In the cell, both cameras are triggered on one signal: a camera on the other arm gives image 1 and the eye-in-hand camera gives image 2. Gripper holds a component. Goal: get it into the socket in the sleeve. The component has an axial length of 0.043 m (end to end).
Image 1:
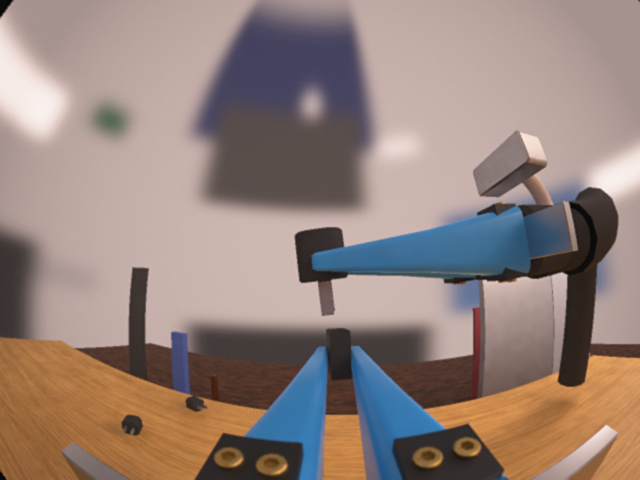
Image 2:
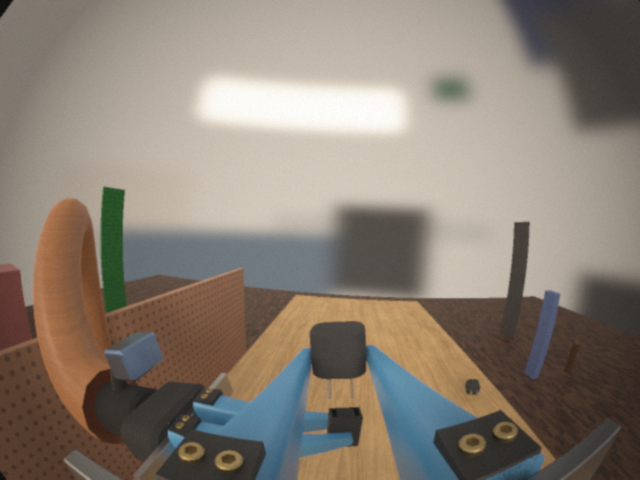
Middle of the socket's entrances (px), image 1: [337, 329]
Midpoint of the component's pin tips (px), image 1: [328, 313]
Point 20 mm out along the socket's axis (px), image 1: [335, 293]
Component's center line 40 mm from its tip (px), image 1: [319, 239]
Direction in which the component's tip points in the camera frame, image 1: [0.12, 0.98, -0.15]
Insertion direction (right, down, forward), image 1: [0.05, 0.97, -0.25]
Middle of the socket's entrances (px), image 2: [345, 412]
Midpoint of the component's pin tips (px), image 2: [341, 396]
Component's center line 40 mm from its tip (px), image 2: [337, 332]
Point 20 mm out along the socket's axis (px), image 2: [348, 385]
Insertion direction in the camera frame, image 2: [-0.05, 1.00, 0.01]
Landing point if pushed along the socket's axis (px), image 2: [339, 408]
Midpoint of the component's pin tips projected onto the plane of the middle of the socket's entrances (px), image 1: [329, 330]
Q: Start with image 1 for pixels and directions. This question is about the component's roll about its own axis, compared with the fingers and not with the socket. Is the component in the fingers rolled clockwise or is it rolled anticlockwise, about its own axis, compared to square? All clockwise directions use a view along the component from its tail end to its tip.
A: Clockwise
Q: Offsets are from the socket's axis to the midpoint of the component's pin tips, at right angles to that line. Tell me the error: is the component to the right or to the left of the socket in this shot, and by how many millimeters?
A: To the left, 4.1 millimeters
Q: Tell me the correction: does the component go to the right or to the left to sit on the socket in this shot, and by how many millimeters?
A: To the right, 4.1 millimeters
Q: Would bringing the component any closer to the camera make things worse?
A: Yes
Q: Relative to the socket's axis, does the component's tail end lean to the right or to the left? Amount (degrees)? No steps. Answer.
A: Left, 4.1°
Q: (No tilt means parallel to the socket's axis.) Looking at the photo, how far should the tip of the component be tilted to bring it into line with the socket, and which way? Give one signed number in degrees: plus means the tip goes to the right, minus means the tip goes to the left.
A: -4.1°
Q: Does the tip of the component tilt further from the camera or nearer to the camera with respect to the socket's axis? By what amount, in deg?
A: Further, 6.2°
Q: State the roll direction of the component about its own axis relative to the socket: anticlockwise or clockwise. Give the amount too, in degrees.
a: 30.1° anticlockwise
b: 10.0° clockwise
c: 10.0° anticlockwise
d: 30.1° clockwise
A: b
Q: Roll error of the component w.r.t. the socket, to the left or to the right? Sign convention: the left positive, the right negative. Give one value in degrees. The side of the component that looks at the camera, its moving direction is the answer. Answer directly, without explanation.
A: 10.0
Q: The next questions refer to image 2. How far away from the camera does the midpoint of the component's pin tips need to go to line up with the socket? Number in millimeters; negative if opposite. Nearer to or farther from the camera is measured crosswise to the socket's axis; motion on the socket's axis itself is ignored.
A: -3.9
